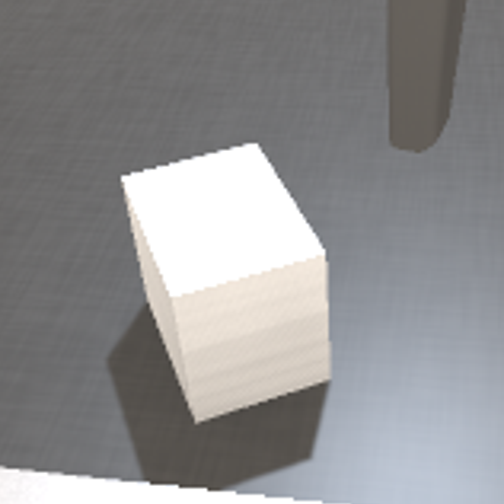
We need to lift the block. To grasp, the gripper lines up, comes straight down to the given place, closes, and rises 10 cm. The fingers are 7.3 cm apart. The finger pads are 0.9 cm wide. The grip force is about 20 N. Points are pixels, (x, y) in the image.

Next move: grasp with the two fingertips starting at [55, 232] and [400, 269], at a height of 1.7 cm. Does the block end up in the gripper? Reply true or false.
true
